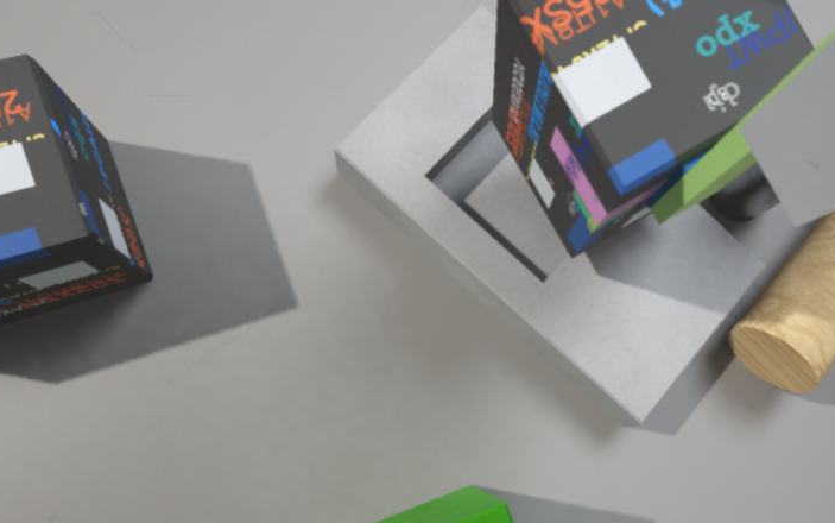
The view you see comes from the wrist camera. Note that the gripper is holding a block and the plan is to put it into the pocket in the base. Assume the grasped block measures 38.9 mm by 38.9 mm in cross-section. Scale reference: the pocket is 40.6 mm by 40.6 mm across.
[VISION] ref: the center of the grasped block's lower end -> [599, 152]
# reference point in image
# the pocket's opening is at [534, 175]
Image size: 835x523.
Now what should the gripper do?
Swing the block's upper end 9 degrees right and 5 degrees up in the image, pivoting on its leading end. Roll it 19 degrees counterclockwise, as seen from its upper end. Move the block 14 mm left and 2 mm down in the image. Then slide it straight in.
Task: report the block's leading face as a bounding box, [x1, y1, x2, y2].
[496, 50, 702, 254]
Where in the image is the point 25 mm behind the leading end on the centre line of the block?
[621, 112]
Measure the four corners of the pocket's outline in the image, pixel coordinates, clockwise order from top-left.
[525, 70], [638, 174], [543, 283], [423, 175]
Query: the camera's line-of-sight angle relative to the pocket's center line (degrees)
26
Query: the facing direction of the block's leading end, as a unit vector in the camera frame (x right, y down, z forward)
[-0.03, 0.03, 1.00]
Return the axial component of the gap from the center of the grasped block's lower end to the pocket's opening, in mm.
12
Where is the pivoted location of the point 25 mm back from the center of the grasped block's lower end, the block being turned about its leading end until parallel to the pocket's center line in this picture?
[639, 102]
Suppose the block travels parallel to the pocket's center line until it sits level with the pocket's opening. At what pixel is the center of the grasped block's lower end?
[584, 171]
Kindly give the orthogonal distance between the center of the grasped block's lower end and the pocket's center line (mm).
14
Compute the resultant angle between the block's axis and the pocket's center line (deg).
10
